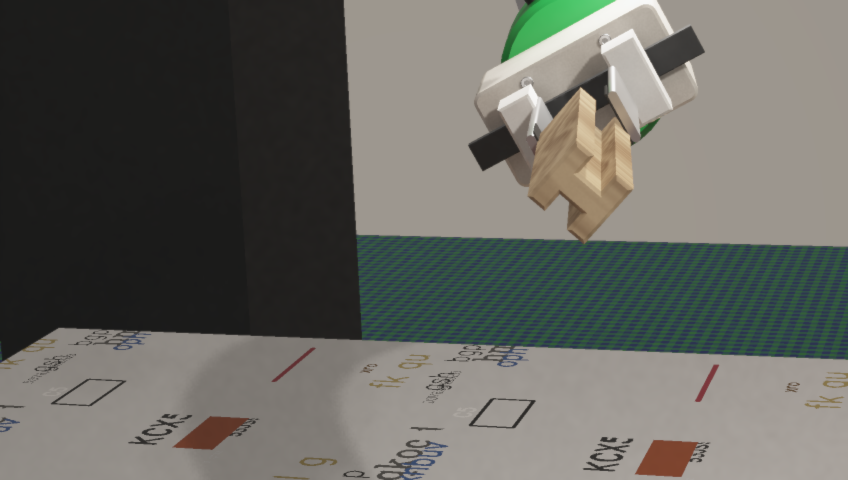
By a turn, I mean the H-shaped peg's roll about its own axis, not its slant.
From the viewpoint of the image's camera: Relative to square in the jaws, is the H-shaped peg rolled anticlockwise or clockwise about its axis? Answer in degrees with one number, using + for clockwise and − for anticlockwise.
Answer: -20.6
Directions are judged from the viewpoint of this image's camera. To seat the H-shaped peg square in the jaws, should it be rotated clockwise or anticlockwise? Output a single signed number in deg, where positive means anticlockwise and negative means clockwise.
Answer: -20.6
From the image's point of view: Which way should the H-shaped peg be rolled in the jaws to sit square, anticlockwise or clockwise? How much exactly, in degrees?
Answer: 20.6 degrees clockwise
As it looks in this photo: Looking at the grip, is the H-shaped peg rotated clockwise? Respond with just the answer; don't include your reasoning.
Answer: no
